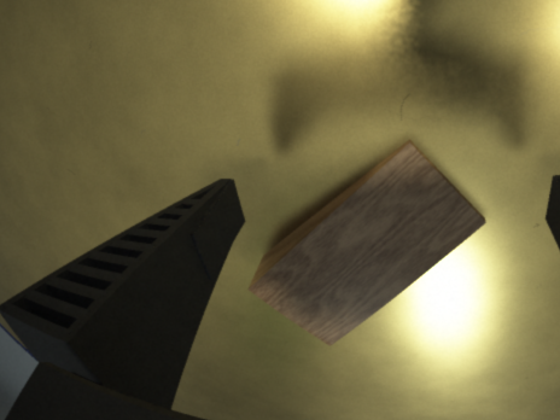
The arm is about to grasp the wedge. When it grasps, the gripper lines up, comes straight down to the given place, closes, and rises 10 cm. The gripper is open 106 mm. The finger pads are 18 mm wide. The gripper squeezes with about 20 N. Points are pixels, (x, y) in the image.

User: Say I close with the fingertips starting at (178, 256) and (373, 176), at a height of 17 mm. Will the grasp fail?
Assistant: Yes
